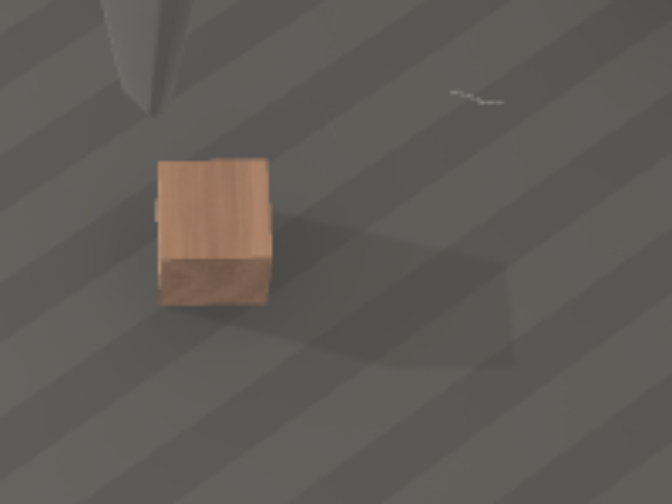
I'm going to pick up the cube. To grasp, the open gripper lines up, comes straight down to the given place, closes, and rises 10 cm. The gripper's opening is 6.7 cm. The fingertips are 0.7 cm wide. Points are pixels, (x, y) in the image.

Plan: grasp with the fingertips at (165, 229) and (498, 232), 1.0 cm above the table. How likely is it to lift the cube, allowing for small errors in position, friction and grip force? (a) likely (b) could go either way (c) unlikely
b
